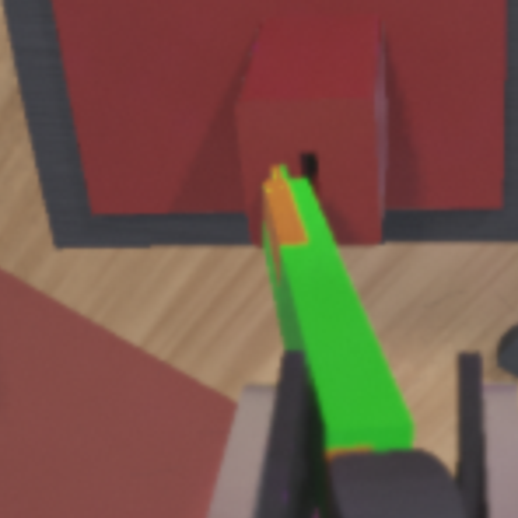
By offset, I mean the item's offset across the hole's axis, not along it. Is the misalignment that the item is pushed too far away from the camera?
Yes
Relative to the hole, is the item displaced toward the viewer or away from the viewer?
Away from the viewer
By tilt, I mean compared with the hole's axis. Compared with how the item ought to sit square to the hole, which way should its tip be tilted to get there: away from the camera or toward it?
Toward it
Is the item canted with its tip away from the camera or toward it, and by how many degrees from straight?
Tip away from the camera, 12°
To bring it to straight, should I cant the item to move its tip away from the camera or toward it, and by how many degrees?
Tip toward the camera, 12°
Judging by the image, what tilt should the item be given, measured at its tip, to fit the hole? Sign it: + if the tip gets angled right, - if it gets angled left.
11°
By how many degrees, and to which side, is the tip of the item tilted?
11° to the left
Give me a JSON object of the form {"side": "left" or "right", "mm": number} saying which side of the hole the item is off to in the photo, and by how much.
{"side": "left", "mm": 3}
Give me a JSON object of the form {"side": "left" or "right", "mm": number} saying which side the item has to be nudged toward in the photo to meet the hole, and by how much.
{"side": "right", "mm": 3}
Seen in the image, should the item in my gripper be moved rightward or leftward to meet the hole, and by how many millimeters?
Rightward, 3 mm
